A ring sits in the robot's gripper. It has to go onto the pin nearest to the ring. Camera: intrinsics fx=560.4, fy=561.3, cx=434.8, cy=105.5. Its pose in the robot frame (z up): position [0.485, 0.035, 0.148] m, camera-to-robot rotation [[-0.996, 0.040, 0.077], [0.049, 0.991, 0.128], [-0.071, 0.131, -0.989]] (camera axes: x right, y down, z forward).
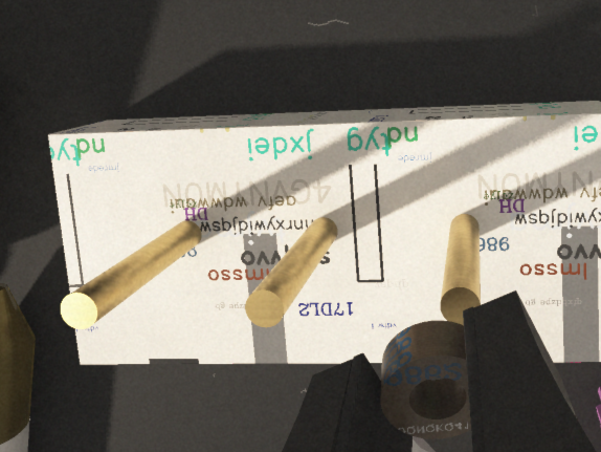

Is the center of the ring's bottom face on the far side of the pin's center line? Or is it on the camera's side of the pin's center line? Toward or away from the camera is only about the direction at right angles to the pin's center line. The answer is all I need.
Far side

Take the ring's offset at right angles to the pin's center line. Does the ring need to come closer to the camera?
Yes.

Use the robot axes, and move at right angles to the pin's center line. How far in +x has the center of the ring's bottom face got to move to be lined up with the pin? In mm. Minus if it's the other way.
-3.2

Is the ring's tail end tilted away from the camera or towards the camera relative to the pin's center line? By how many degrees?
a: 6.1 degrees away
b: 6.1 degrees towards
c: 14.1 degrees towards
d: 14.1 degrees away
d

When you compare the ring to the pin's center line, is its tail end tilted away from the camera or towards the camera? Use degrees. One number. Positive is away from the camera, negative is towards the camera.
+14.1

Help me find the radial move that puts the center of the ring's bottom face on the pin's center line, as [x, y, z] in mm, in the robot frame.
[-3.2, -0.5, 0.0]

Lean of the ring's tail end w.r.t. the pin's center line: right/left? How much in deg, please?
8.4 degrees right

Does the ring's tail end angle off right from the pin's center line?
Yes

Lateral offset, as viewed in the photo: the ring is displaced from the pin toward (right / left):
Left

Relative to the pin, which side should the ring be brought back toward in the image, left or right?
Right

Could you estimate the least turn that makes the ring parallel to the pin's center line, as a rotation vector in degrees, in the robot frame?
[15, 7, 0]

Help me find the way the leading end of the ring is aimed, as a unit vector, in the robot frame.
[0.11, -0.26, -0.96]
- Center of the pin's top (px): (460, 306)
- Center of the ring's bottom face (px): (435, 360)
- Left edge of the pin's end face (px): (440, 304)
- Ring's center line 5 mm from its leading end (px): (437, 390)
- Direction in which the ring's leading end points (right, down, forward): [-0.06, -0.38, 0.92]
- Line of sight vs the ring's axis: 46.6 degrees
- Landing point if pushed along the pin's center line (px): (441, 309)
